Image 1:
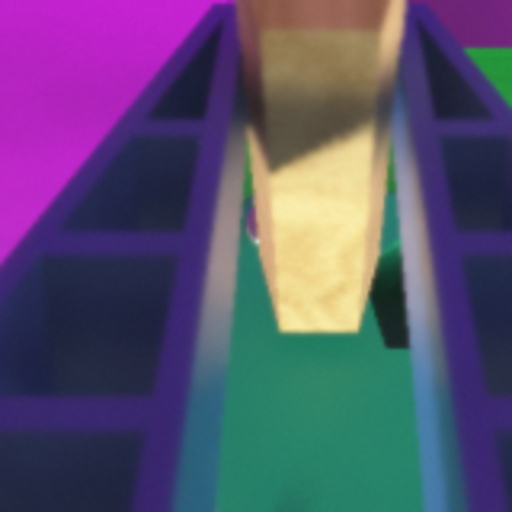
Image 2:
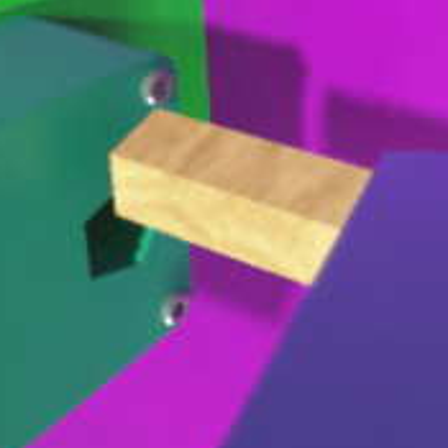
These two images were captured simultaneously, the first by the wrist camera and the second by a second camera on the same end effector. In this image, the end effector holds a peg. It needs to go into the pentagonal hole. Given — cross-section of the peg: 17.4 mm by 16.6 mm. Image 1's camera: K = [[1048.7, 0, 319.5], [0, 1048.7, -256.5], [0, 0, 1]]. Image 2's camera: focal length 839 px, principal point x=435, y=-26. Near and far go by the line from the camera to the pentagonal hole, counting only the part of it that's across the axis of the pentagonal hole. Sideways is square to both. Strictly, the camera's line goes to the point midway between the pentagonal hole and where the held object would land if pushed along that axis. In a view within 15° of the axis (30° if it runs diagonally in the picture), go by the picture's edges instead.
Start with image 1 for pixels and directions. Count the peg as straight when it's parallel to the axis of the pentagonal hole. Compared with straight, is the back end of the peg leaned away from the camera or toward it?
Away from the camera

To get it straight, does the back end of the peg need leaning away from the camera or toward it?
Toward the camera

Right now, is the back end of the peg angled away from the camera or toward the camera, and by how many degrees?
Away from the camera, 3 degrees

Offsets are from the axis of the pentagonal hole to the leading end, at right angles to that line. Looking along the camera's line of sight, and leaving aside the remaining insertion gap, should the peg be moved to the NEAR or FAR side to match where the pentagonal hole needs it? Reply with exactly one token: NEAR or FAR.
FAR

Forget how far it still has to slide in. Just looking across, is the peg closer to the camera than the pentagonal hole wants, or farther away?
closer

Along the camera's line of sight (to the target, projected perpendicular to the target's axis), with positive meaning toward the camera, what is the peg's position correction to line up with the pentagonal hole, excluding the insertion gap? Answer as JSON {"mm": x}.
{"mm": -2.4}

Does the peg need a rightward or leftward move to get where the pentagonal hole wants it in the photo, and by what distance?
Rightward, 15.0 mm

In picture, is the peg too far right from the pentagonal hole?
No
